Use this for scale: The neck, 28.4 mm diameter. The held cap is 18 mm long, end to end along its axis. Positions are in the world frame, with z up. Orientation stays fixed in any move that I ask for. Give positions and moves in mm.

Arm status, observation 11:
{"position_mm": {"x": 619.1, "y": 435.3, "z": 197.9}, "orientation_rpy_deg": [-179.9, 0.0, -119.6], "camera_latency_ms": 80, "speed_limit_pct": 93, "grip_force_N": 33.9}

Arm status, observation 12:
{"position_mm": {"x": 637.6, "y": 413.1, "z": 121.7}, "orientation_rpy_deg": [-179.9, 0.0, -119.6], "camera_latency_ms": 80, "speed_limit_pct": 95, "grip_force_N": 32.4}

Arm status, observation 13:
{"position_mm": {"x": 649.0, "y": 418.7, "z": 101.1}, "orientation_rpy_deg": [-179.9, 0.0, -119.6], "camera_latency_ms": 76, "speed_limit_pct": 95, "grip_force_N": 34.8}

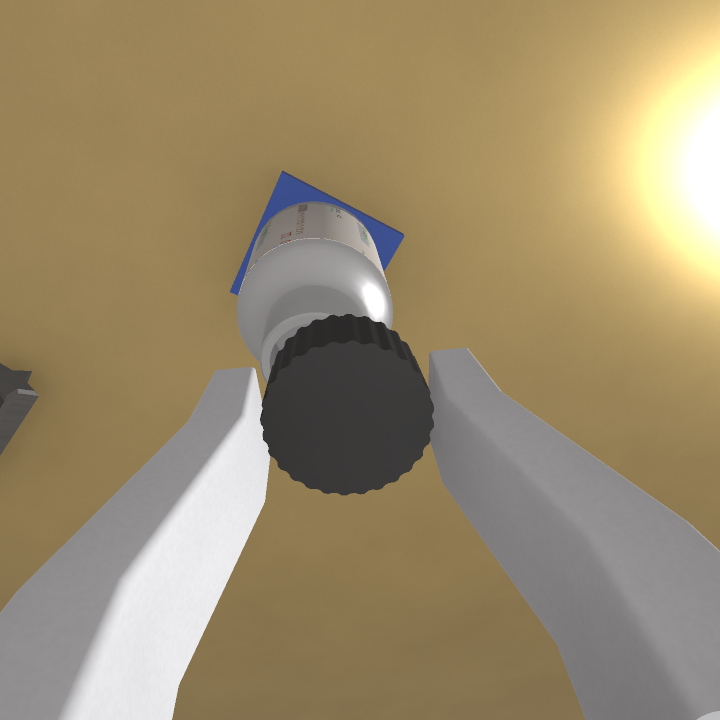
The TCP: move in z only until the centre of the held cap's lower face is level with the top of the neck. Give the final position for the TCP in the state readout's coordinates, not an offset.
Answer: {"x": 649.0, "y": 418.7, "z": 86.6}

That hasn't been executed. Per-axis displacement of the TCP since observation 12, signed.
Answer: {"x": 11.4, "y": 5.6, "z": -20.6}

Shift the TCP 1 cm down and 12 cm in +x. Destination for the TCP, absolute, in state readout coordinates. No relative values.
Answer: {"x": 769.0, "y": 418.7, "z": 91.1}
